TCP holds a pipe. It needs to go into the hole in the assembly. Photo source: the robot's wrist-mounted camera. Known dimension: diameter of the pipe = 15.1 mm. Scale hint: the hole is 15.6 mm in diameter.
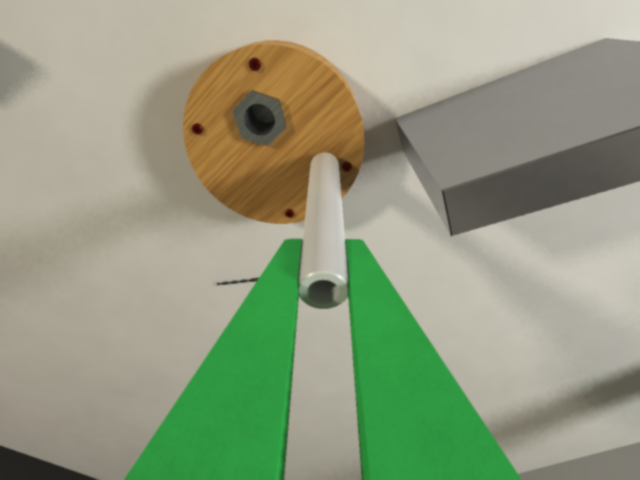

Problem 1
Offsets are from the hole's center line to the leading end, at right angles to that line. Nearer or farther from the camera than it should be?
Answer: farther

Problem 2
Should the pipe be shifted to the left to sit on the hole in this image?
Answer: Yes

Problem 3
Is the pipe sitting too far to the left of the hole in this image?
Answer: No
